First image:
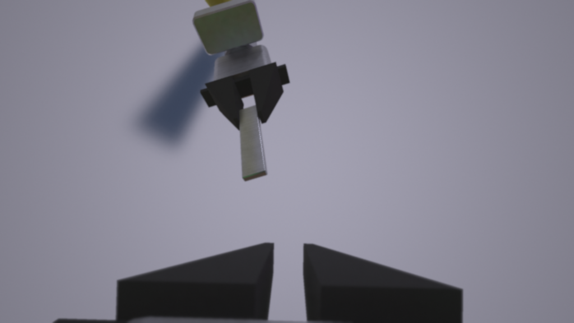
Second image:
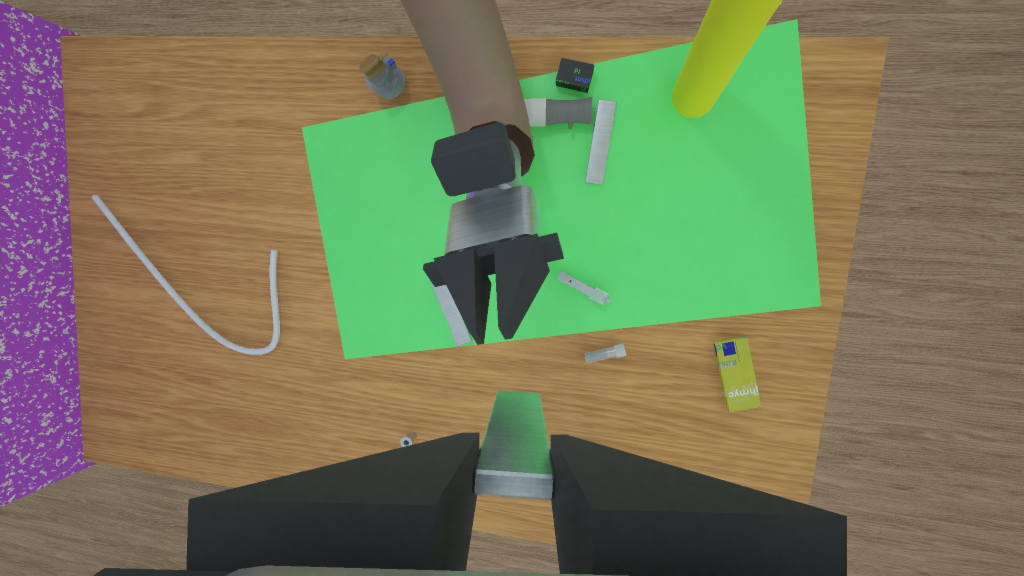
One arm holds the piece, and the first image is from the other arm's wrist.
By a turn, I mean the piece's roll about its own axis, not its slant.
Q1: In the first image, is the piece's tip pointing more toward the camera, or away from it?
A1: toward
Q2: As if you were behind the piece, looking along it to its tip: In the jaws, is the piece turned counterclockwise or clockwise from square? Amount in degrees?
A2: 2° clockwise
